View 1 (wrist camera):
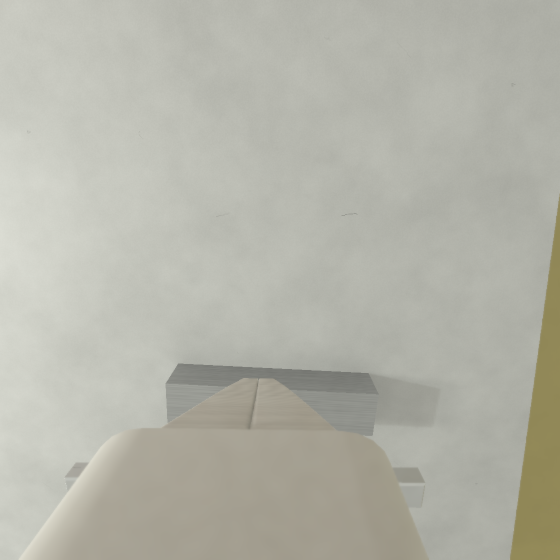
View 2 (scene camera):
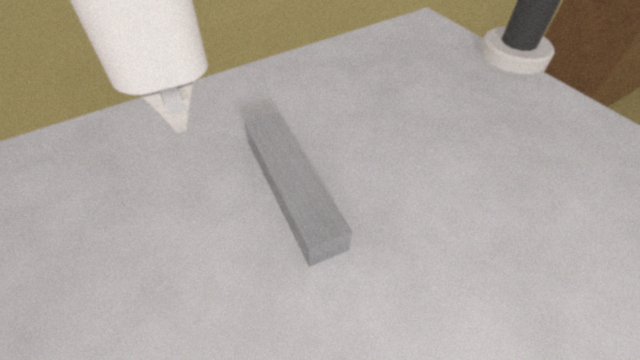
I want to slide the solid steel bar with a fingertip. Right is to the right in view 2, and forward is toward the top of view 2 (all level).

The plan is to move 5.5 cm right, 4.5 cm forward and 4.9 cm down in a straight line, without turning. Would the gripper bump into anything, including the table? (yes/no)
no
